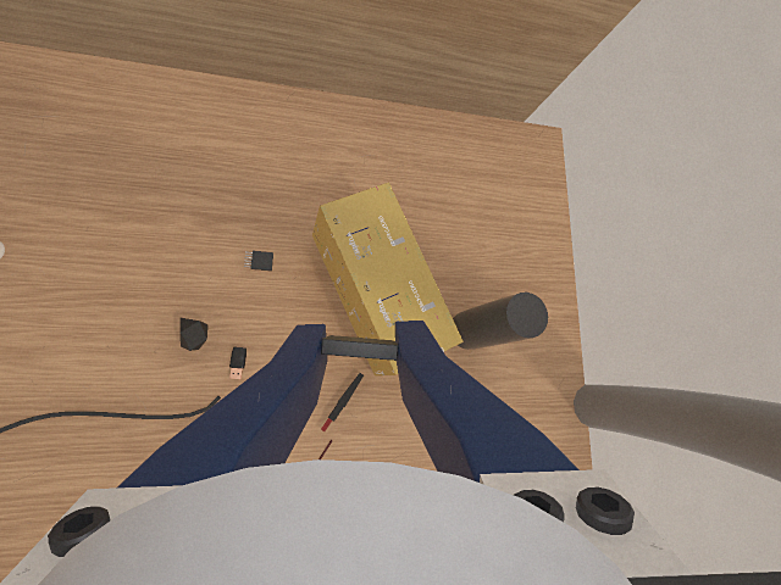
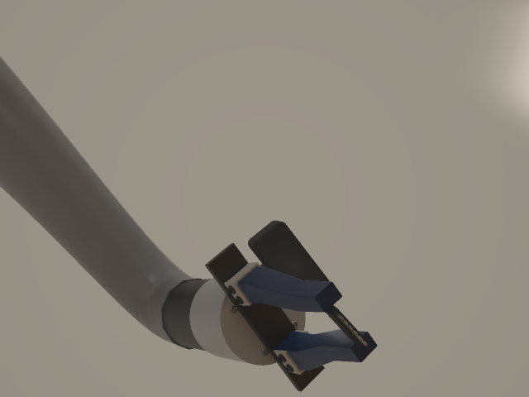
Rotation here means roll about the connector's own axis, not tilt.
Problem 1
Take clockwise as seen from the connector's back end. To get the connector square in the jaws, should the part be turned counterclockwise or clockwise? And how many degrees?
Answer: 6.8 degrees counterclockwise

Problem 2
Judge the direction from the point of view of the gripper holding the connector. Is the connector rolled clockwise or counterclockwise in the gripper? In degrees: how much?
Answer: 6.8 degrees clockwise

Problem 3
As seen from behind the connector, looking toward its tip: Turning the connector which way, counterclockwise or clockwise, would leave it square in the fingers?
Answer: counterclockwise

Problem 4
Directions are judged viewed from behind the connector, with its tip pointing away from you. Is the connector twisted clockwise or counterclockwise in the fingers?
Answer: clockwise
